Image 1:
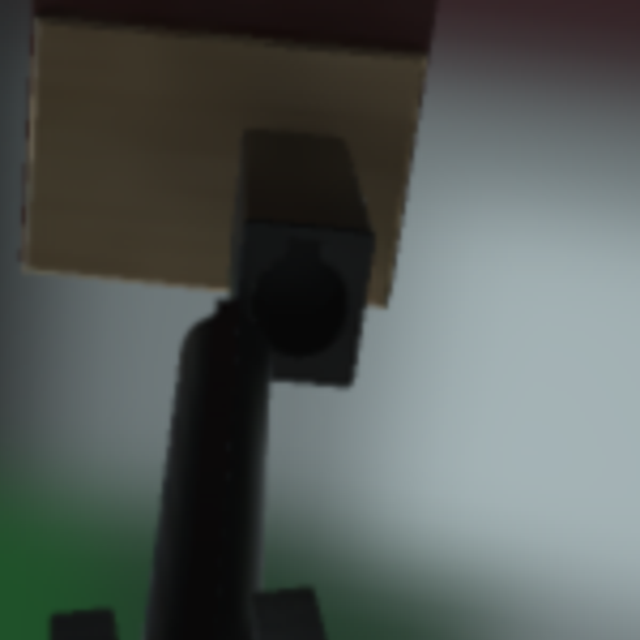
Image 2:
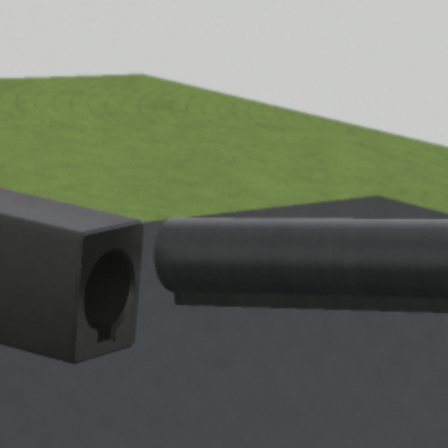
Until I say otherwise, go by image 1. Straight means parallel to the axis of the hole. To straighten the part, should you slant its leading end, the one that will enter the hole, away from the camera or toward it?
away
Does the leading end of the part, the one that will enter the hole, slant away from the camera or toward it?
toward
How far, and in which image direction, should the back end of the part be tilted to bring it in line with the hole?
2.2° to the right
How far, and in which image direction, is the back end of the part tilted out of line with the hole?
2.2° to the left
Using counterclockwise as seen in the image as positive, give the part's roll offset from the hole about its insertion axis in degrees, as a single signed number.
3.9
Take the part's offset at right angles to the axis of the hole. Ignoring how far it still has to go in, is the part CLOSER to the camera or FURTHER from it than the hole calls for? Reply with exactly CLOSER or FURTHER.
FURTHER
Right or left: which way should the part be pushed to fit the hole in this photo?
It should be pushed to the right.
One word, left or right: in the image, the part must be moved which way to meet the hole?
right
